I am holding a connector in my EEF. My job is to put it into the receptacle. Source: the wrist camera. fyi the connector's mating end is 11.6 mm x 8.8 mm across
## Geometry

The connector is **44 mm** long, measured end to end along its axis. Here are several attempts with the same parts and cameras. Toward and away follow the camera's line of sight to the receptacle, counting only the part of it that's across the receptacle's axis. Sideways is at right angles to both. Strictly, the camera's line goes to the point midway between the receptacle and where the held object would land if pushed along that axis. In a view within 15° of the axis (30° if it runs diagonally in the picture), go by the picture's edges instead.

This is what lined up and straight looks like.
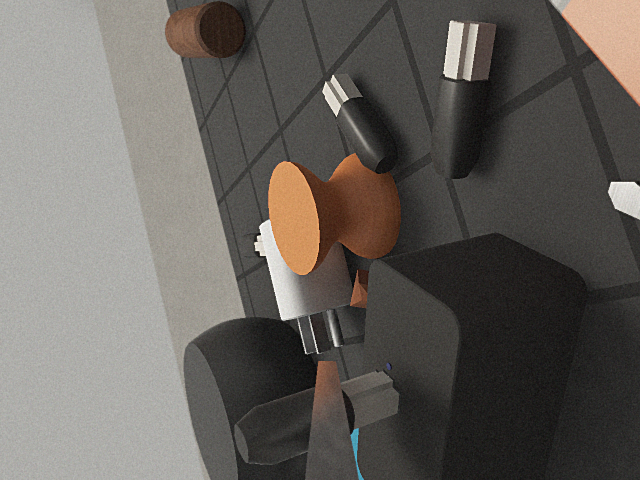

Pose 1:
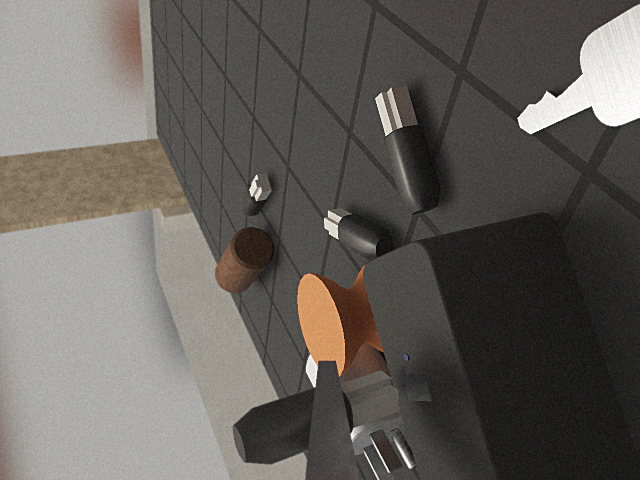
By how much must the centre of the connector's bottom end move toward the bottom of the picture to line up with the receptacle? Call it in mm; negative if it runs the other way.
+1.7
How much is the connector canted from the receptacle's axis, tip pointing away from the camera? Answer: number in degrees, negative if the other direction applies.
+0.2
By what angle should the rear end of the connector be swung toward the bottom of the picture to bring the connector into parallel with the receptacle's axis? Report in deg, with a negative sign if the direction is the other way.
-0.3
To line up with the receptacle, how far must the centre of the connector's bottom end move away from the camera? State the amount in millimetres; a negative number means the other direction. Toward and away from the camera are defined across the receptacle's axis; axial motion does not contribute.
-6.5
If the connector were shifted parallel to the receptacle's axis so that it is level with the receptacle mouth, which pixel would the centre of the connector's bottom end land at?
(403, 385)
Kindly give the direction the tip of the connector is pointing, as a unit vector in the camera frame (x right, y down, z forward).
[0.89, -0.19, 0.41]
